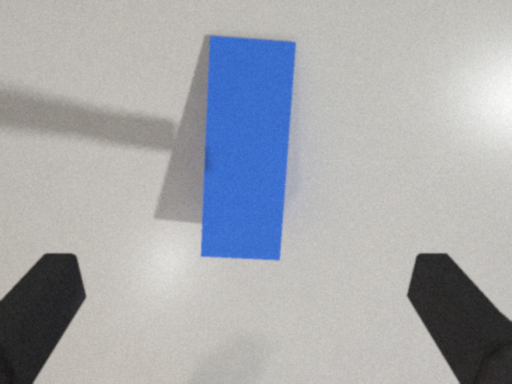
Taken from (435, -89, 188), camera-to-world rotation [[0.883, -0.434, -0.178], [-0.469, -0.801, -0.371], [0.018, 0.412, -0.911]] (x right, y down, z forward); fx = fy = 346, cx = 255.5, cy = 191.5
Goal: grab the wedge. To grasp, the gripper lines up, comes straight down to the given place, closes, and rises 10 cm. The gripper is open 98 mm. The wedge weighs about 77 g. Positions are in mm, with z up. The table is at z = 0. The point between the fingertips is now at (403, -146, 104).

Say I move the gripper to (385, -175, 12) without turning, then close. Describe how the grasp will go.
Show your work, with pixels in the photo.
Open fingertips: (159, 222) and (328, 222)
Their height above the table: 12 mm
Way in: clear.
The fingers overlap it by 23 mm from their tips.
Width at the pads: 42 mm
Once gripped, the pads press on it head-on.
Weight: about 77 g
Center of mass: (245, 175), 30 mm horizontally from the middle of where it's gripped
The pads can hold that.
Answer: It's held firmly, and lifts cleanly.

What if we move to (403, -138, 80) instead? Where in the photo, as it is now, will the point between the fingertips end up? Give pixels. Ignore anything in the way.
(237, 216)

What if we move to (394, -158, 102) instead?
(240, 309)

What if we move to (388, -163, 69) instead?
(235, 265)

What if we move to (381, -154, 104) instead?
(199, 319)

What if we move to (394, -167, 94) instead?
(255, 309)

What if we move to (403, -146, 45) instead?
(248, 194)

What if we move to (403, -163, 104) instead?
(274, 314)
